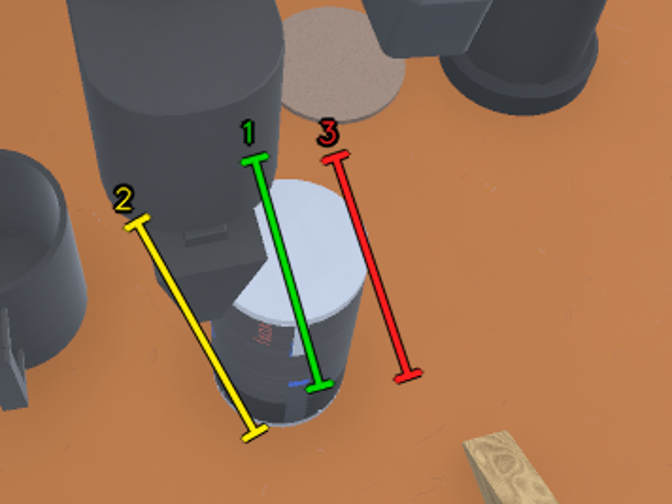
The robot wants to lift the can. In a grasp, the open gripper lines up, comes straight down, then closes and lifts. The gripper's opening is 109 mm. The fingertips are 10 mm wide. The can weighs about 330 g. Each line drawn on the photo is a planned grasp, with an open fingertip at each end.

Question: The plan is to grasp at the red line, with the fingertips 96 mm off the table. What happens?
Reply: It slips out as the fingers close.
